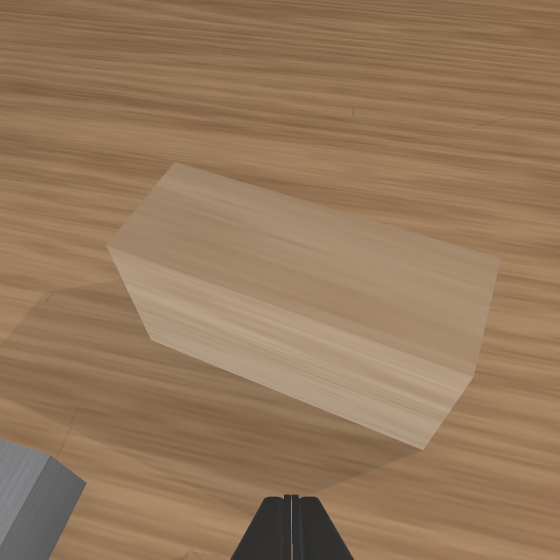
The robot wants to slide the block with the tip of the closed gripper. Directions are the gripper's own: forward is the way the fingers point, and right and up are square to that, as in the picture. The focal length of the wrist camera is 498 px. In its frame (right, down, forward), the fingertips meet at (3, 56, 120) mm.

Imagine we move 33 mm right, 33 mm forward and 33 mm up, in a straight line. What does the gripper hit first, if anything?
The block
